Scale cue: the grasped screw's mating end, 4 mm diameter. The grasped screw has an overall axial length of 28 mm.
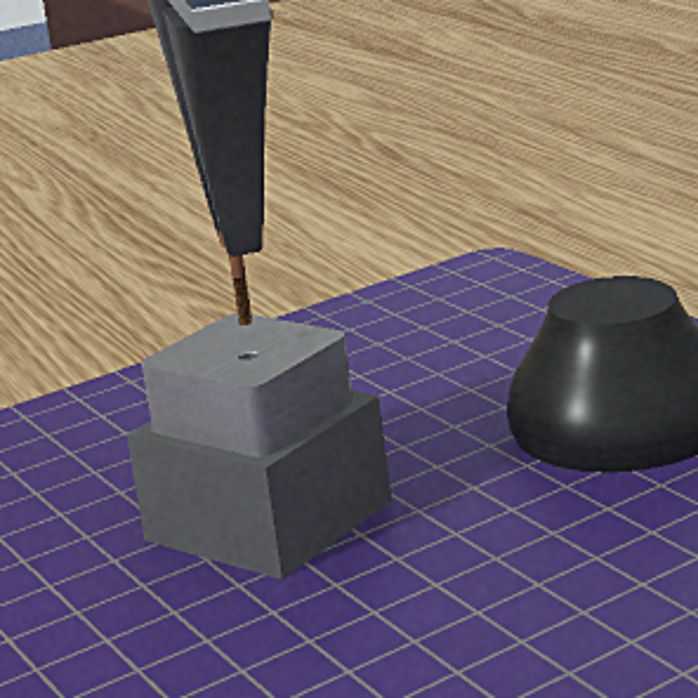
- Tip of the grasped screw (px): (245, 323)
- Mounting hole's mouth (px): (248, 355)
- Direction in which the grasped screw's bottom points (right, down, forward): [0.10, 0.96, 0.26]
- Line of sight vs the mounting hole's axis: 68°
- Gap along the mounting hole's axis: 9.6 mm
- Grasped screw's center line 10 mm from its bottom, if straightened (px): (240, 289)
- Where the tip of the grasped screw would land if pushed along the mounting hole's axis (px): (250, 355)
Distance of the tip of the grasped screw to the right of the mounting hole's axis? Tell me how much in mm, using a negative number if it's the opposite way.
+0.6
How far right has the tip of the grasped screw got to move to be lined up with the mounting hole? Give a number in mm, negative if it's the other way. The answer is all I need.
-0.6
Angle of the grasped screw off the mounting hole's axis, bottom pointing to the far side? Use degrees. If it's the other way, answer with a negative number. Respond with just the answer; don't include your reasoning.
0
